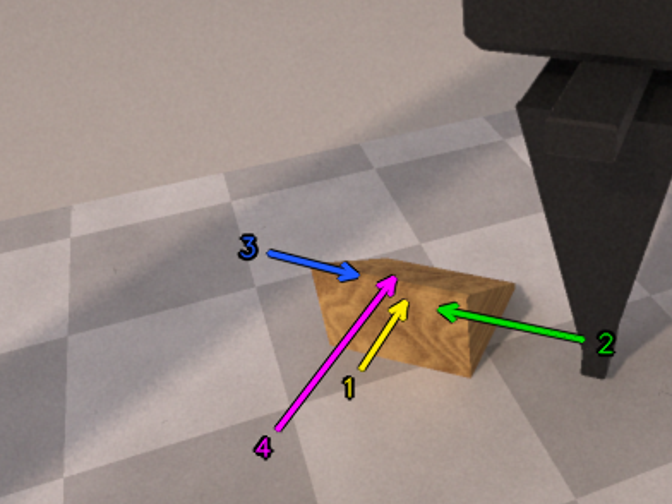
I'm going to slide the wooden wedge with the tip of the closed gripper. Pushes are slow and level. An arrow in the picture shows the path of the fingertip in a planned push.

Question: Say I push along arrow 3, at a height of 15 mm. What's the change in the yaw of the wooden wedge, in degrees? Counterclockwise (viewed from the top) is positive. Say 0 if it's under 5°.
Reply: 0
